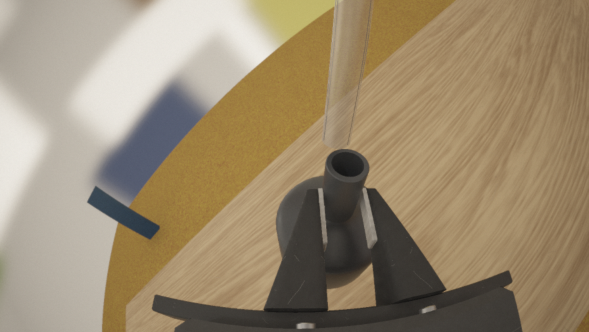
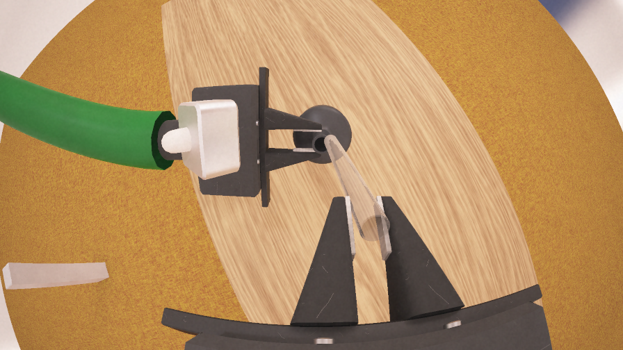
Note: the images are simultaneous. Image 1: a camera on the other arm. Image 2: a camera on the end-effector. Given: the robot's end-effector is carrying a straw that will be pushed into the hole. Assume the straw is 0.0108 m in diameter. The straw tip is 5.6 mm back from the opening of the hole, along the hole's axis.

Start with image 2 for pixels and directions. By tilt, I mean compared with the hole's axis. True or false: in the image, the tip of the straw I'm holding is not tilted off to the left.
False
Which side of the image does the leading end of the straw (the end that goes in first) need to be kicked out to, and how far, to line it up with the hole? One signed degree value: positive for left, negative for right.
-5°
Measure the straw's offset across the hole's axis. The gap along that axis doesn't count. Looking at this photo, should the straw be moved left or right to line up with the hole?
It should be moved left.
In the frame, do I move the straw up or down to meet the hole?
down
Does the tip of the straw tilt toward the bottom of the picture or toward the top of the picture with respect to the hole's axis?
Up
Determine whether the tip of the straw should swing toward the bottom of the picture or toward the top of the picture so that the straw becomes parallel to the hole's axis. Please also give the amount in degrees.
Down, 2 degrees
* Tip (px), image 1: [336, 140]
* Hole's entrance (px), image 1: [347, 163]
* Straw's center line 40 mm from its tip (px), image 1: [351, 32]
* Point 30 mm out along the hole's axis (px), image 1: [363, 94]
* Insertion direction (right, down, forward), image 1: [0.01, 0.66, 0.75]
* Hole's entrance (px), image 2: [321, 144]
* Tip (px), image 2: [330, 141]
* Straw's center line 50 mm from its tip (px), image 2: [340, 159]
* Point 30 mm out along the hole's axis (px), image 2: [321, 153]
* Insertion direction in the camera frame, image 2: [0.05, -0.33, 0.94]
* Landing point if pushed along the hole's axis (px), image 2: [330, 139]
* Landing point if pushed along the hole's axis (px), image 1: [334, 150]
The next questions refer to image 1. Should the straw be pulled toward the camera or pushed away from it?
pulled
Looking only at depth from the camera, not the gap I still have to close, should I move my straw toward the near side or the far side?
Toward the near side.
